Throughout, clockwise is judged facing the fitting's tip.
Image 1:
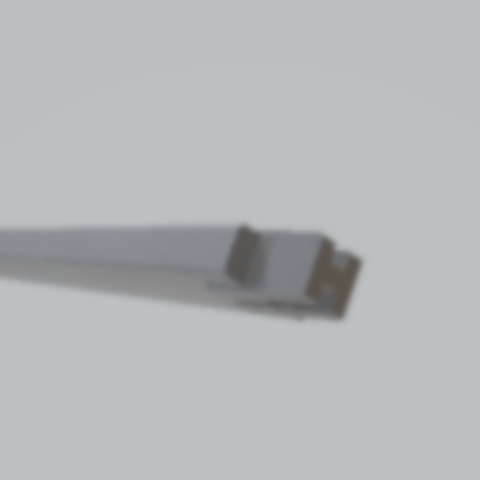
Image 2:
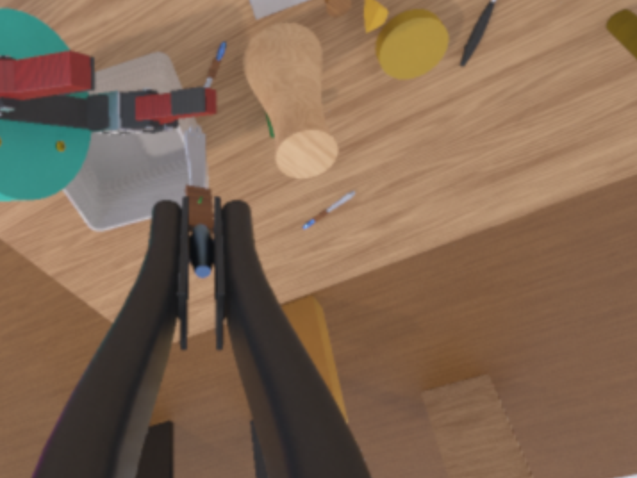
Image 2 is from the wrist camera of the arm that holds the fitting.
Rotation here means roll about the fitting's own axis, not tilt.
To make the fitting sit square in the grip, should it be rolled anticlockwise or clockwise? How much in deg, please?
Clockwise, 13°
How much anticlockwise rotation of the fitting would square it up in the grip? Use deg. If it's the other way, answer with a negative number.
-13
